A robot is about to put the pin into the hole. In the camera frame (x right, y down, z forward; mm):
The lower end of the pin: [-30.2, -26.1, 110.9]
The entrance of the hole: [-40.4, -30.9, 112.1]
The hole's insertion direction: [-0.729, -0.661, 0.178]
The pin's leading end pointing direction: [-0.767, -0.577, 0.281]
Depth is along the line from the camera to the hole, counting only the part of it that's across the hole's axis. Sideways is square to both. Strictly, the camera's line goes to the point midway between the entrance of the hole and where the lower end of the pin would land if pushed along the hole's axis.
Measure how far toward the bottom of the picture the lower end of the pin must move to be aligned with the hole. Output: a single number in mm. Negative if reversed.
3.2

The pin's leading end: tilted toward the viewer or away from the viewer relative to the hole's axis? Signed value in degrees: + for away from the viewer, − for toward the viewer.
6.3

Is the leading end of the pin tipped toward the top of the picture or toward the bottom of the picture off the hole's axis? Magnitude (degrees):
4.9 degrees down

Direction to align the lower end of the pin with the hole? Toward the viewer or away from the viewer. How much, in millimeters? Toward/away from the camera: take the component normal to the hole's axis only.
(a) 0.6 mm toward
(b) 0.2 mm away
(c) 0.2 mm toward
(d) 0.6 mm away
a
